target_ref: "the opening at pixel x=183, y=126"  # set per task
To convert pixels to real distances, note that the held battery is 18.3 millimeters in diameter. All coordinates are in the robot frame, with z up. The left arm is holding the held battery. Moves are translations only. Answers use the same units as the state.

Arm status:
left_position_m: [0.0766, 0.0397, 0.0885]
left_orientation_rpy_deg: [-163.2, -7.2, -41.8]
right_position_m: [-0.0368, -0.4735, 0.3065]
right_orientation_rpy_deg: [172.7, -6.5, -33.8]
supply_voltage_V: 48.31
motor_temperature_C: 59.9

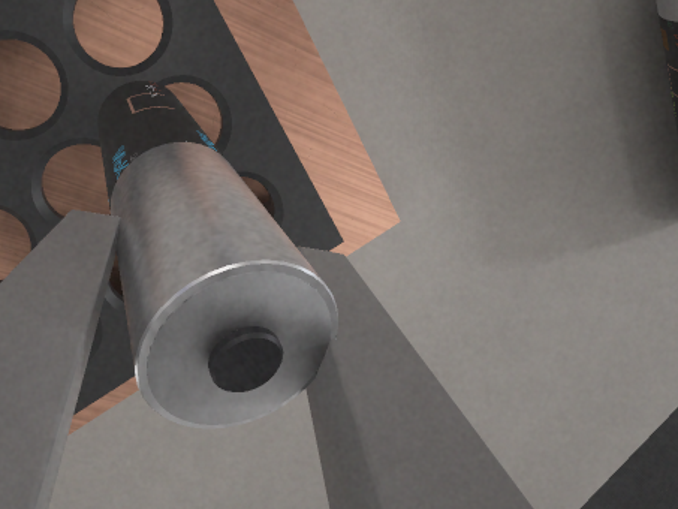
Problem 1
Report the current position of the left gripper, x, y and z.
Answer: [0.0766, 0.0397, 0.0885]
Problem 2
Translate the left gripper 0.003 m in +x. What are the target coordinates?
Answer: [0.0796, 0.0397, 0.0885]
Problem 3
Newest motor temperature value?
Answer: 59.9 C
